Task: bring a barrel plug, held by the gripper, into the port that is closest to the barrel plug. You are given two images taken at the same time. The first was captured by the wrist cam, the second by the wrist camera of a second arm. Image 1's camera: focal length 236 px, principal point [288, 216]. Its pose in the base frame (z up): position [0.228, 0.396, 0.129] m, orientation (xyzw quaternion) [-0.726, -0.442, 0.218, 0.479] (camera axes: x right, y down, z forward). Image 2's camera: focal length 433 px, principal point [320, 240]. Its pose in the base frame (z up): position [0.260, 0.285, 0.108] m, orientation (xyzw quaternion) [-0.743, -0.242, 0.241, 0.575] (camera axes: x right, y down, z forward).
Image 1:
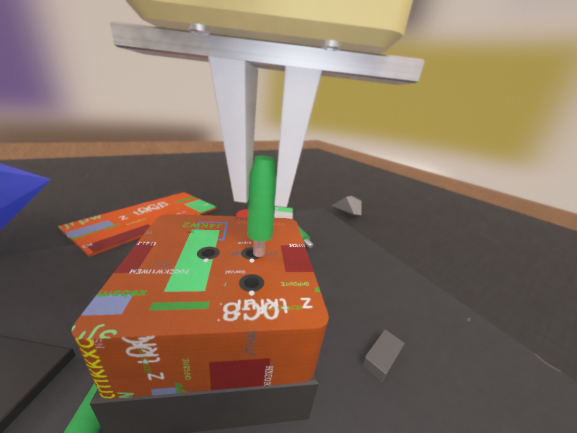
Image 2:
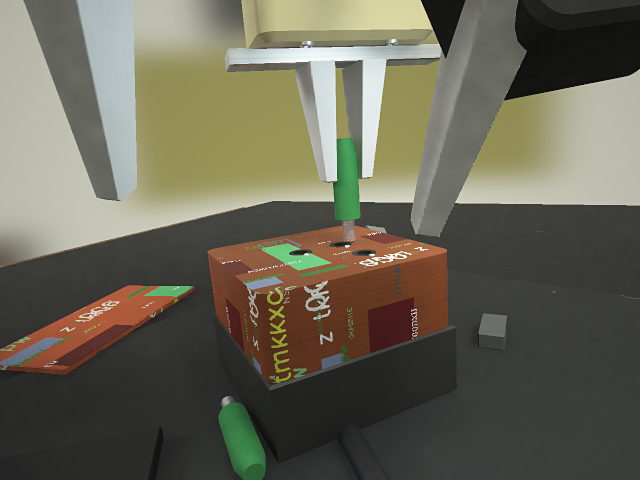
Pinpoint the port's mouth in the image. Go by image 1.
[251, 253]
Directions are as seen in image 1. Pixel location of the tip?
[259, 254]
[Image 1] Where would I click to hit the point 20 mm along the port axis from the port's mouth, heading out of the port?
[253, 215]
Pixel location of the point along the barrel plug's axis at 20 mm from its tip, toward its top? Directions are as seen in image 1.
[261, 216]
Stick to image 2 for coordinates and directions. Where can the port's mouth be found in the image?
[340, 244]
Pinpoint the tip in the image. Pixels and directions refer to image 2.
[349, 241]
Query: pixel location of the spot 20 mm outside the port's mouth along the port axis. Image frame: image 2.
[337, 200]
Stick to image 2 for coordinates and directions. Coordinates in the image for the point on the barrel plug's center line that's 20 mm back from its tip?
[346, 197]
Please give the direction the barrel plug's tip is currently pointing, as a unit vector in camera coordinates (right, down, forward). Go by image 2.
[0.08, 0.97, 0.23]
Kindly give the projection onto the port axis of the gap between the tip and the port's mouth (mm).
1.1
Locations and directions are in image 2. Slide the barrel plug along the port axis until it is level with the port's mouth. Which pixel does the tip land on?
[349, 244]
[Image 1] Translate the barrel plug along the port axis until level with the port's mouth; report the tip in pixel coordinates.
[258, 256]
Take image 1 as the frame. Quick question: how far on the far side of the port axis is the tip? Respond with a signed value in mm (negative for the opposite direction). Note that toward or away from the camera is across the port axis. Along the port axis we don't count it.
-2.4
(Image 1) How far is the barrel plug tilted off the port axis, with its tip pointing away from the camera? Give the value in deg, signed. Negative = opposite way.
0.7
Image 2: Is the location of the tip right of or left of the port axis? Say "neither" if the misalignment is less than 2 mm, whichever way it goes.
right
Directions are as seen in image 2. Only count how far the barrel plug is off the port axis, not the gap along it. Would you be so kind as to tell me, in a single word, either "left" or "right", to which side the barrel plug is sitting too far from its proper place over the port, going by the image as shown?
right
